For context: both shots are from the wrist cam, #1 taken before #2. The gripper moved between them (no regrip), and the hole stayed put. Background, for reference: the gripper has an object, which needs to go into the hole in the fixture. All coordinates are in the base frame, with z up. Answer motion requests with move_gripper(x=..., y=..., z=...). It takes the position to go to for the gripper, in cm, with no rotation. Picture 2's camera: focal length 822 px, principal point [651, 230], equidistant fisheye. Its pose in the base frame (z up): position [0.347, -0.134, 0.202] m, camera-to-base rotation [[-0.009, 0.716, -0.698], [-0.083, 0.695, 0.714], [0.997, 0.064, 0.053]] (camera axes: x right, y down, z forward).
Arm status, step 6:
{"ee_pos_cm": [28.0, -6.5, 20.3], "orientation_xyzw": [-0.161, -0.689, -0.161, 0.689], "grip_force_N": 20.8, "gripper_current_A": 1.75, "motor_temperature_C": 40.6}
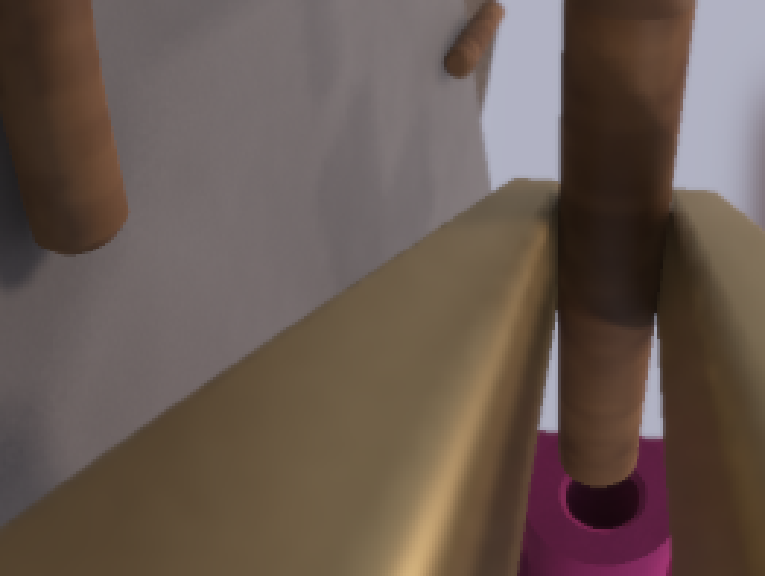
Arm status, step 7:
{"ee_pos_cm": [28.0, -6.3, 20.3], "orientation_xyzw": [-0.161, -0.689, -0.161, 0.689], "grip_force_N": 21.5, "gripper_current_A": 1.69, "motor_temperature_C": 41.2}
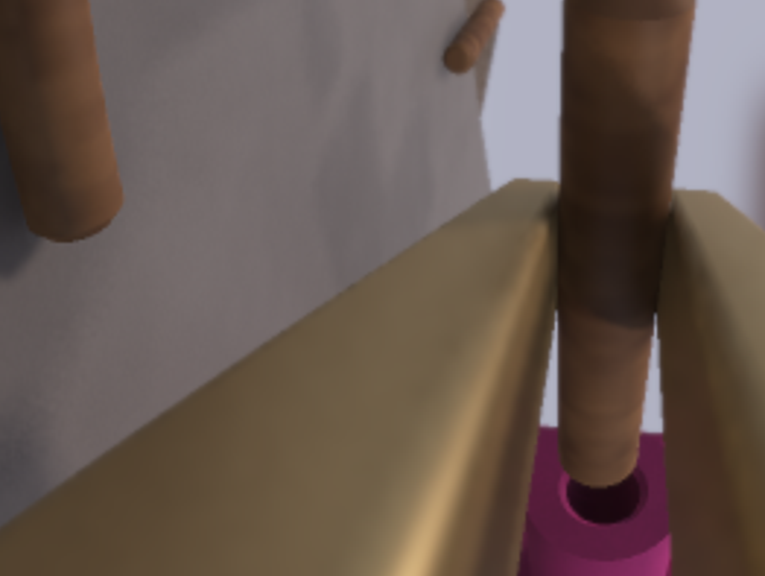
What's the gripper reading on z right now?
20.3 cm
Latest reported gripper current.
1.69 A
